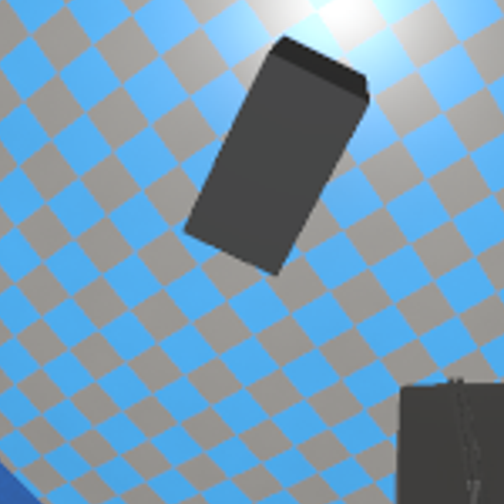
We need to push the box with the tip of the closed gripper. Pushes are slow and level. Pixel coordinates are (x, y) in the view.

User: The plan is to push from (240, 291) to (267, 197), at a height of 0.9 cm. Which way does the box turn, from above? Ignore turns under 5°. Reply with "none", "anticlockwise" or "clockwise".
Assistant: none
